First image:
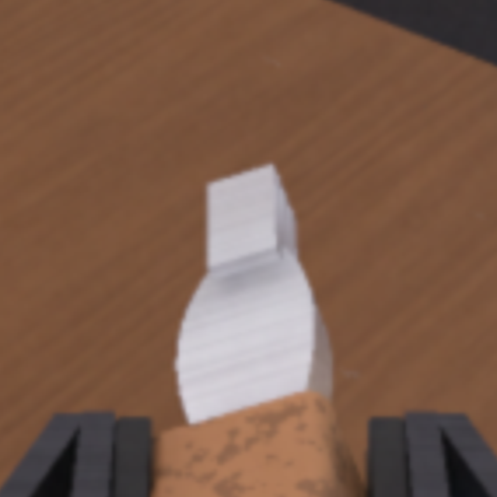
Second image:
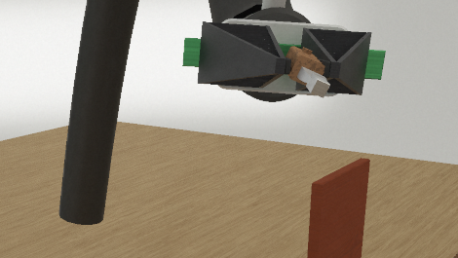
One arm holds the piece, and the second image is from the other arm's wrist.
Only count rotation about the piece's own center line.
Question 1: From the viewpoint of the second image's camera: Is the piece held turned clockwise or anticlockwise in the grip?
clockwise

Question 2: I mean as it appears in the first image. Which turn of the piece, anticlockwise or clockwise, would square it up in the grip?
clockwise
